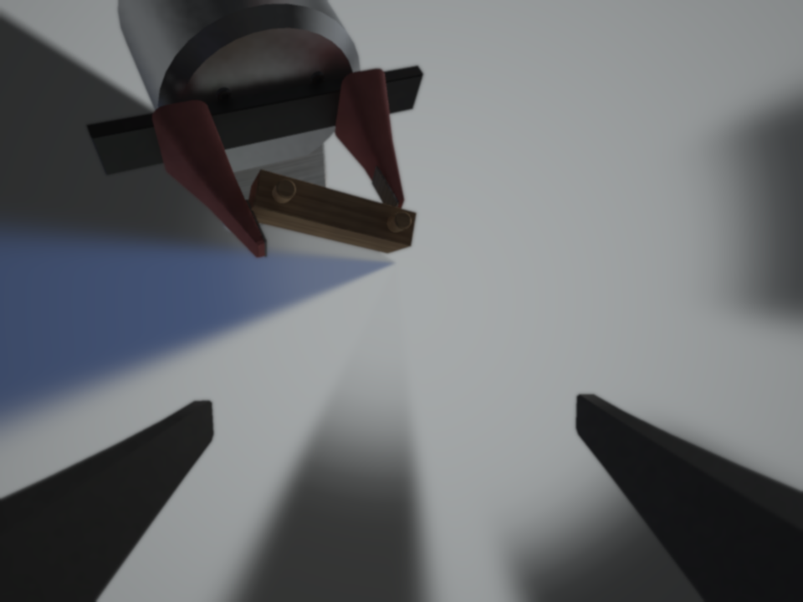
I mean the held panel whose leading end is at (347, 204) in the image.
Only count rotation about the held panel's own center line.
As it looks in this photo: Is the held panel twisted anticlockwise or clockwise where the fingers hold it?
Clockwise

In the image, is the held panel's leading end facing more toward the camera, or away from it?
Toward
